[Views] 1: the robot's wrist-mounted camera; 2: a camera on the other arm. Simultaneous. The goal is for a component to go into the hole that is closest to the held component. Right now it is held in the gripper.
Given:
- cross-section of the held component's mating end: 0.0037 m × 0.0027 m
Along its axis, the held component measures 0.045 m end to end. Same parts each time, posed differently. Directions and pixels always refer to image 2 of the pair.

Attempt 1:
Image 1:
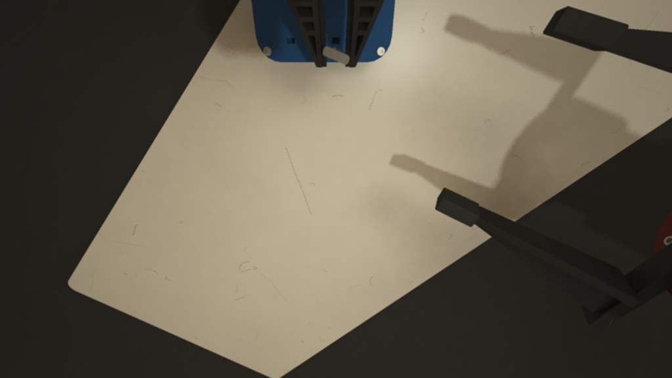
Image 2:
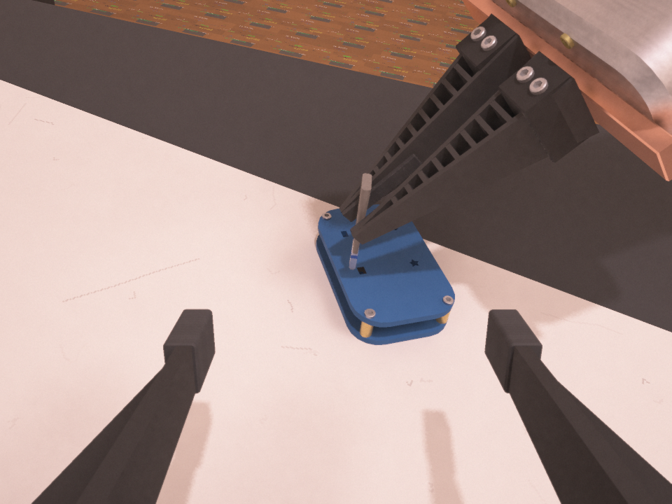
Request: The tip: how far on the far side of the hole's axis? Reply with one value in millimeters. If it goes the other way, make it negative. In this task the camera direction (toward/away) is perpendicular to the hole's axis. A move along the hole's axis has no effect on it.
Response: -2.1
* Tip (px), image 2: (351, 268)
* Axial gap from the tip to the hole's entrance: 2.3 mm

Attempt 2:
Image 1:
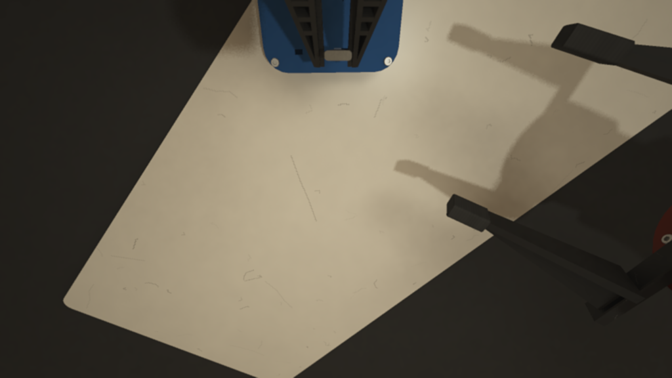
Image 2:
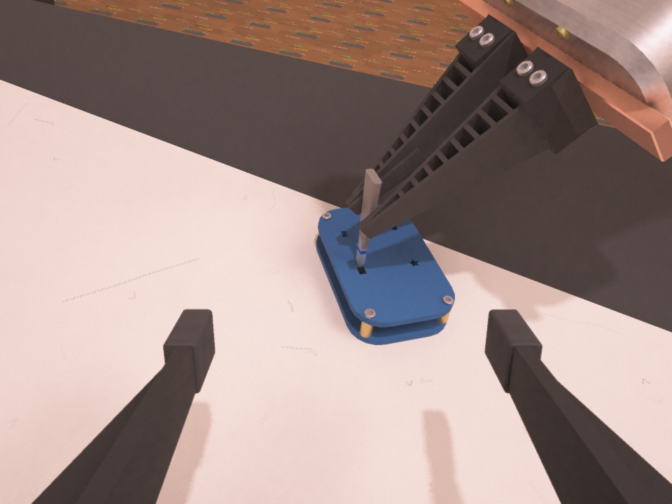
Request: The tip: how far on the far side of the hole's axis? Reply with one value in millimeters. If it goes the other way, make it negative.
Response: 3.2
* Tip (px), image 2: (359, 264)
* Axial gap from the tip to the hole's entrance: 0.2 mm

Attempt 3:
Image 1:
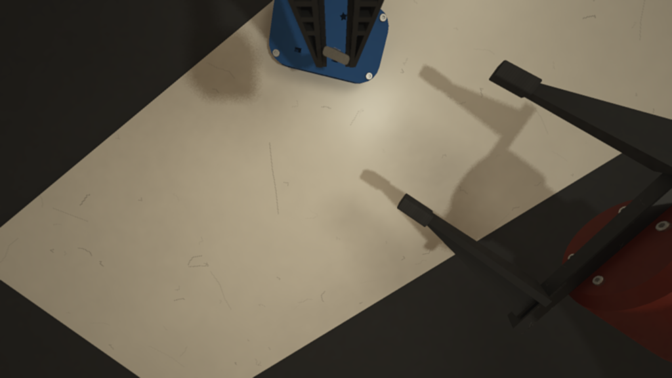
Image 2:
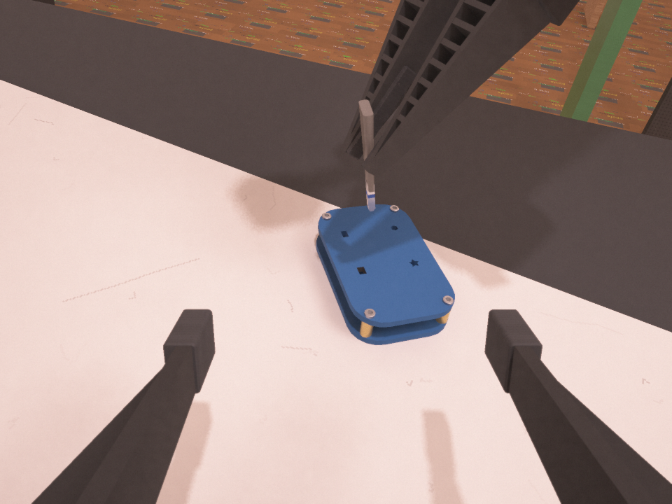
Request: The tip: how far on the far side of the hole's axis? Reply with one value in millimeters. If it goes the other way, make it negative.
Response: 1.3
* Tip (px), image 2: (371, 209)
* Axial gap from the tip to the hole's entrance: 32.0 mm

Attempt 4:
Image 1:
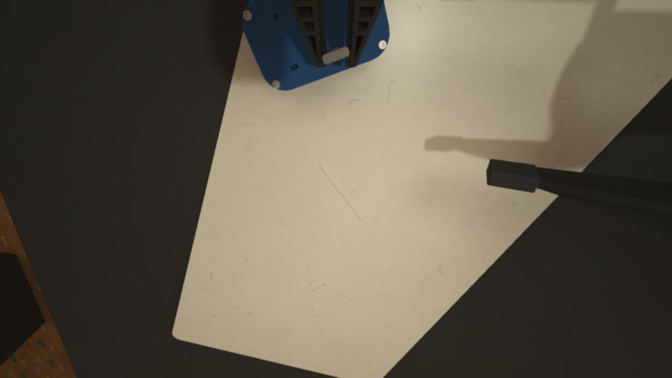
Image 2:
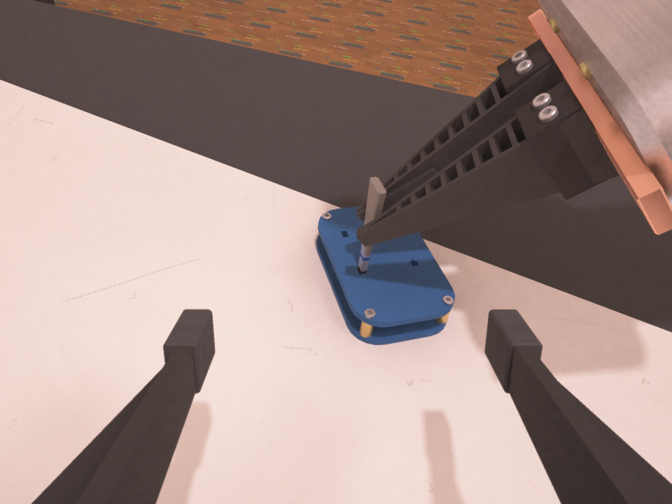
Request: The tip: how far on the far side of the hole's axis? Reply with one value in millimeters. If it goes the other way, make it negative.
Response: 0.1
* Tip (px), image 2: (362, 270)
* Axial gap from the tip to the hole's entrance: 0.2 mm
